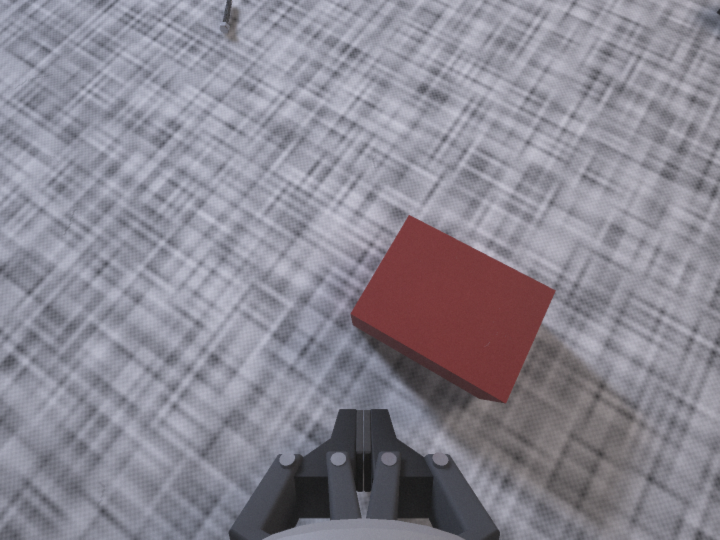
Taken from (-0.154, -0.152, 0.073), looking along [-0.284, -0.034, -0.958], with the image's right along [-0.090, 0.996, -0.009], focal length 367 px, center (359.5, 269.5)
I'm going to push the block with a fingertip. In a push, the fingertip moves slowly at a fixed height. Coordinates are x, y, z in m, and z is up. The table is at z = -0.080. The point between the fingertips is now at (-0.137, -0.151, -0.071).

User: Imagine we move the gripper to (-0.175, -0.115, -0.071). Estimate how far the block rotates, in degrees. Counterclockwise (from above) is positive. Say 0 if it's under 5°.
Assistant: 33
